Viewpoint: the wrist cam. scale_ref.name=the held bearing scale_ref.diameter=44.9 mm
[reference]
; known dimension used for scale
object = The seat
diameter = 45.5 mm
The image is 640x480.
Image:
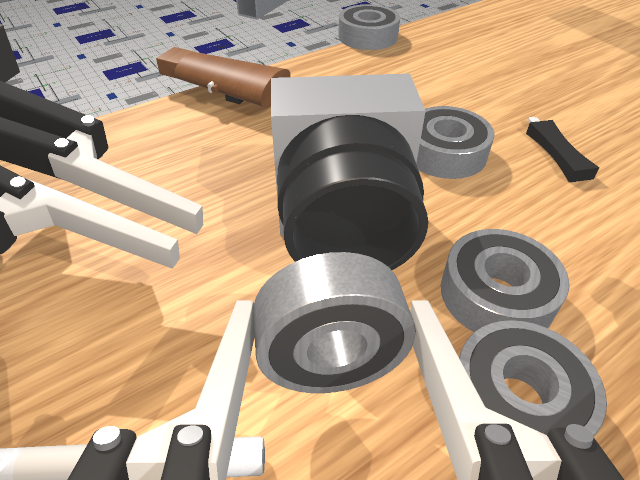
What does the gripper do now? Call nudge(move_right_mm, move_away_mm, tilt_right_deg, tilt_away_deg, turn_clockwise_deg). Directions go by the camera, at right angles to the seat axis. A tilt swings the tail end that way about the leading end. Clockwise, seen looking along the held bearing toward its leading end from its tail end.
nudge(12.4, 6.7, -5, 3, 0)
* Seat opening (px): (356, 235)
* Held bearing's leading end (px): (328, 306)
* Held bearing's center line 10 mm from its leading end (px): (333, 333)
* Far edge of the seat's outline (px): (360, 275)
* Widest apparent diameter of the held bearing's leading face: 149 px
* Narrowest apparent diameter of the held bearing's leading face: 96 px
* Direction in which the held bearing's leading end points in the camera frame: [-0.15, -0.66, 0.73]
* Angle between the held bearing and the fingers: 22 degrees
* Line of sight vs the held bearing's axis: 51 degrees
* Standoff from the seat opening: 34.7 mm
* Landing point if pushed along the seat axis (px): (319, 226)
